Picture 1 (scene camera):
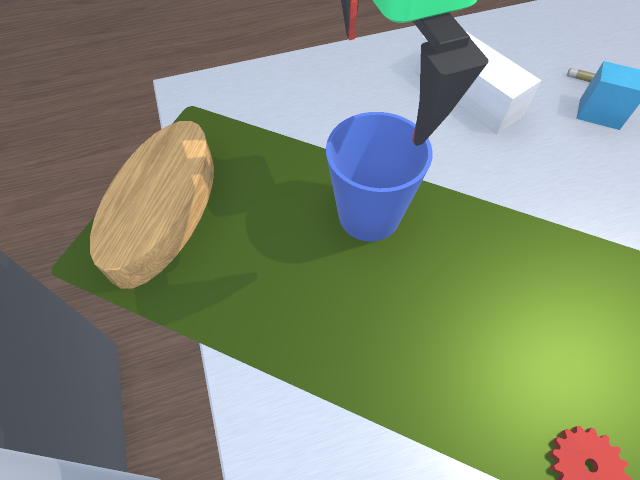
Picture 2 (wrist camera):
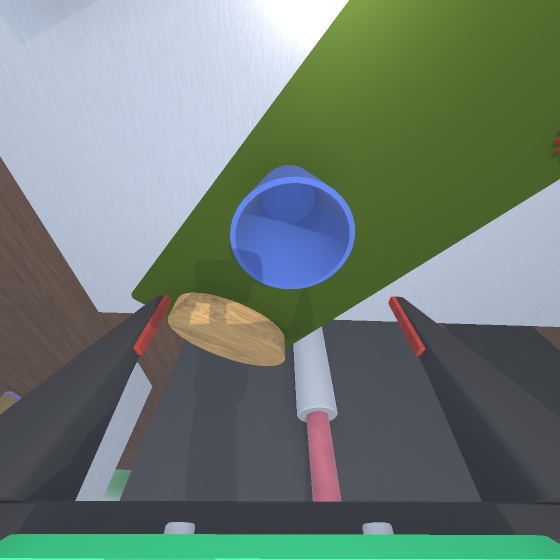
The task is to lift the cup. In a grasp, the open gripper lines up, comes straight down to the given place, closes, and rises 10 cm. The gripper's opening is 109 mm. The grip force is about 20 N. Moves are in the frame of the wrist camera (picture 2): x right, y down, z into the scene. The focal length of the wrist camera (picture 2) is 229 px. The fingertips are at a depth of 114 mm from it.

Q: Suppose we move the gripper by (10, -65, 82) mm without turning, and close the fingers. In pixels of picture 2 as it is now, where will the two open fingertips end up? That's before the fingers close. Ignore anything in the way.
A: (227, 214) and (354, 215)

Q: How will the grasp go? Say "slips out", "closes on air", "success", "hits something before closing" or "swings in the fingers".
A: success
